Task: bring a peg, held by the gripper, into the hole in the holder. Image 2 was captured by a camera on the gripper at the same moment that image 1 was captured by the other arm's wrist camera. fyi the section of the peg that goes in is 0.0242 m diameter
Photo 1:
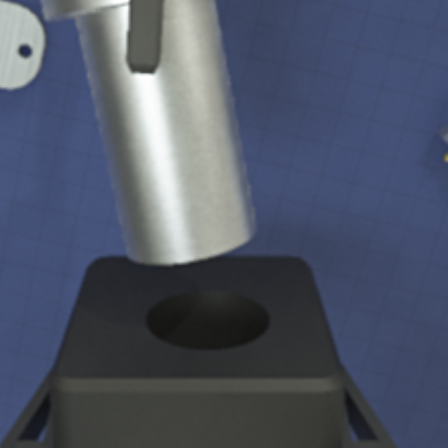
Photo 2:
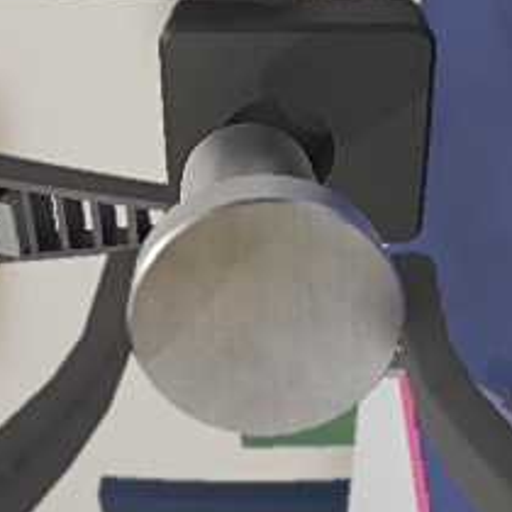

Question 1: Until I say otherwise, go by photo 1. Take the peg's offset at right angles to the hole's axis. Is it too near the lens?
Yes
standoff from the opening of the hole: 18.5 mm
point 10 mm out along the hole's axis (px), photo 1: [207, 271]
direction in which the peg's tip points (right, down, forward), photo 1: [0.19, 0.96, 0.19]
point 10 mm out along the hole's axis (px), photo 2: [274, 177]
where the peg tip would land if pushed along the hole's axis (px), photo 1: [192, 330]
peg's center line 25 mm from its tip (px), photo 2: [255, 240]
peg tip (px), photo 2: [248, 186]
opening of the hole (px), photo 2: [275, 153]
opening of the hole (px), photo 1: [207, 318]

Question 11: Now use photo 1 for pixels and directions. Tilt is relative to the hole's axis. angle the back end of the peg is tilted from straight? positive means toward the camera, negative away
-5°

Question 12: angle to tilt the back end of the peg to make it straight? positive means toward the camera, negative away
+5°
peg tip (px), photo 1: [191, 239]
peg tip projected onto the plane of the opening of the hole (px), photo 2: [252, 140]

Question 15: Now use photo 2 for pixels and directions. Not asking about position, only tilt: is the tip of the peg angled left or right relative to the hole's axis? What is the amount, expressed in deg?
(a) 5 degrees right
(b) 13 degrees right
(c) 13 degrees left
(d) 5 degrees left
d

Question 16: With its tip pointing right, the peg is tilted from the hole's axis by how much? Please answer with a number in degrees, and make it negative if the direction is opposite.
-5
